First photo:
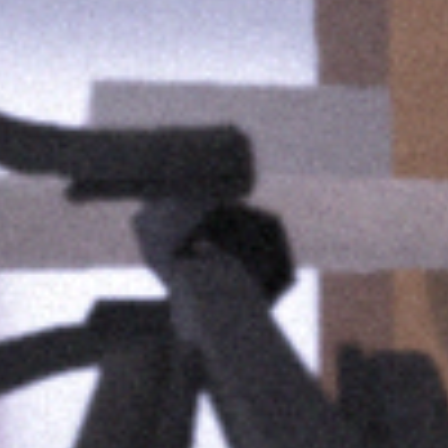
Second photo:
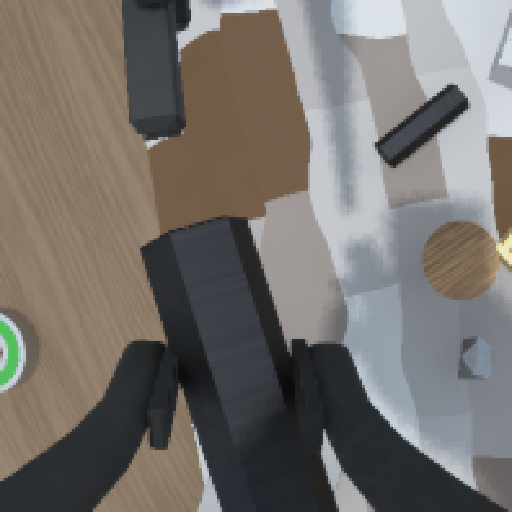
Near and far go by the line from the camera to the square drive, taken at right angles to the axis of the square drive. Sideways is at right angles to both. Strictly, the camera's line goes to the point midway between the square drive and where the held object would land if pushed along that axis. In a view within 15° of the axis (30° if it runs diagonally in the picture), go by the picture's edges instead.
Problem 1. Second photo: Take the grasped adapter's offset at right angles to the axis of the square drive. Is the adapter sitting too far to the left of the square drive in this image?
No
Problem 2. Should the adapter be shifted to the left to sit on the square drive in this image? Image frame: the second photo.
Yes
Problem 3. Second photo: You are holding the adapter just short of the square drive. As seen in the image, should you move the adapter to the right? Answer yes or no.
No
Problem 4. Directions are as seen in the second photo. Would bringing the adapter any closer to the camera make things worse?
No
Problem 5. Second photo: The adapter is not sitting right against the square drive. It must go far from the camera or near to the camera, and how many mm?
Near to the camera, by 5 mm.
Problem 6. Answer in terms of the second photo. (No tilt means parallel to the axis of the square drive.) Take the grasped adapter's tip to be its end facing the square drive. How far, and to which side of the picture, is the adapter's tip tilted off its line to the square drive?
10° to the left
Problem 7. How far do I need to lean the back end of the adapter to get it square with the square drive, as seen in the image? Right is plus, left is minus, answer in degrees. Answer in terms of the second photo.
-10°
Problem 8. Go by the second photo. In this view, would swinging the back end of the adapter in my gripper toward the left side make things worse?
No
